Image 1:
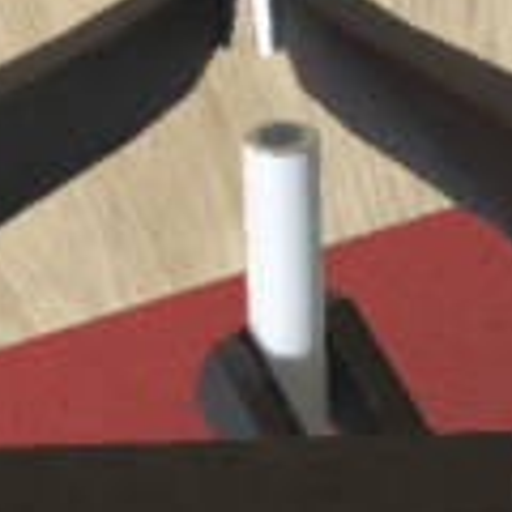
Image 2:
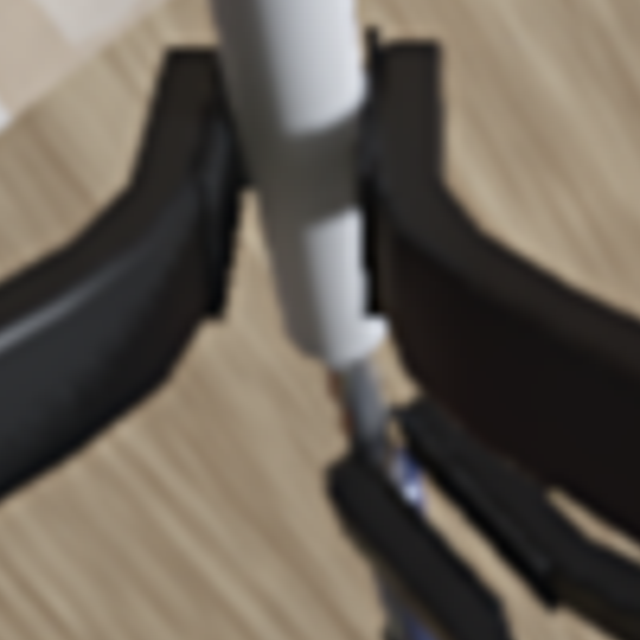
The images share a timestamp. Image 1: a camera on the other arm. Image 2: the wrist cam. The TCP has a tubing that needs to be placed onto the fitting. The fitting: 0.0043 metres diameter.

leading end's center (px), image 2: [334, 314]
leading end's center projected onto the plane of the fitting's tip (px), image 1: [275, 51]
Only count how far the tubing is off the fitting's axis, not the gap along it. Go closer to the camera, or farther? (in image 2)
Farther.
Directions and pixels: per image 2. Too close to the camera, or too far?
Too close.
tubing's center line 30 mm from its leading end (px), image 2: [298, 104]
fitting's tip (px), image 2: [344, 349]
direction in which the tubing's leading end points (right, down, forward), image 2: [0.02, 0.52, 0.85]
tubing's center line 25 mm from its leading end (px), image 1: [288, 364]
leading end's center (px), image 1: [280, 135]
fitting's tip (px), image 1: [270, 46]
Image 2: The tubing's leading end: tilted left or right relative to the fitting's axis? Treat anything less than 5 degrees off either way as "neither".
neither
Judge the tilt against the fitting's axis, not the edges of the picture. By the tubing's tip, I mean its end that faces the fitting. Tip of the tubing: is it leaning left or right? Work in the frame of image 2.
Left.
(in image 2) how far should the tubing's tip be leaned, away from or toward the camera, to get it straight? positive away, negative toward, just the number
-2°
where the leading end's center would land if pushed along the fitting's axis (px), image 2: [348, 365]
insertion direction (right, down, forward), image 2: [0.07, 0.54, 0.84]
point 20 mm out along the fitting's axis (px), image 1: [282, 230]
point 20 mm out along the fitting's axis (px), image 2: [309, 224]
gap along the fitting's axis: 8.8 mm
